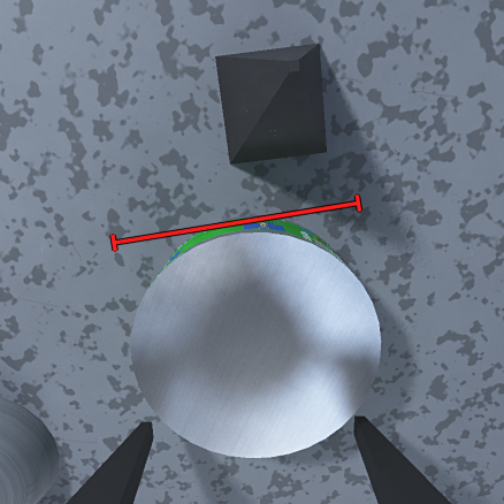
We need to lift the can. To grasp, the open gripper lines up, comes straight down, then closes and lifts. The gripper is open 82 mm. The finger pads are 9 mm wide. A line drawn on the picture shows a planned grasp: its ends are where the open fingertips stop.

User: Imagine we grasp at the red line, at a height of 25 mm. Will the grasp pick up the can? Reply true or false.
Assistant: false
